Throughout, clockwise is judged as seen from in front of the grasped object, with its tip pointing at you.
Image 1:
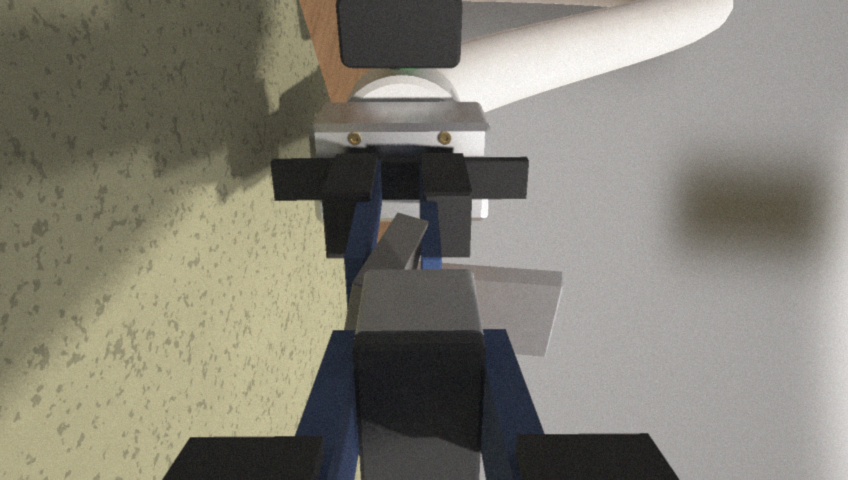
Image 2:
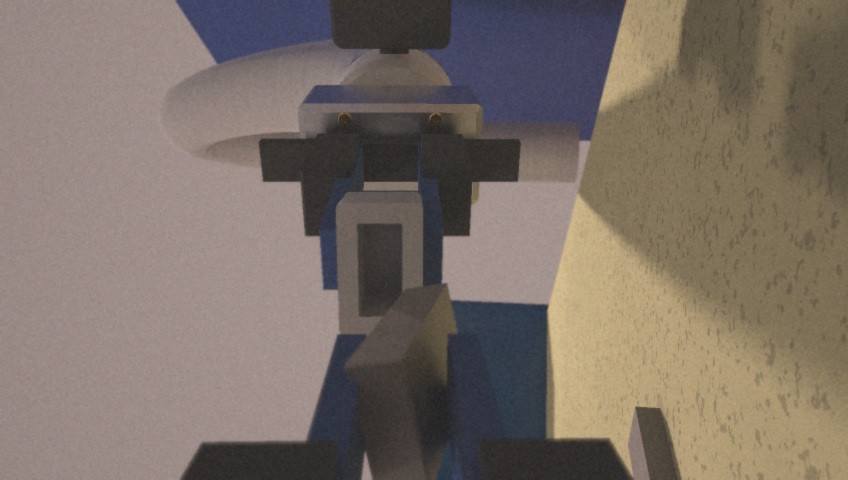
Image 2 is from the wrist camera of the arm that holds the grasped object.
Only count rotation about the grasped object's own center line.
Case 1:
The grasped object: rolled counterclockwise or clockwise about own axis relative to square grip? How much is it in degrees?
12° clockwise
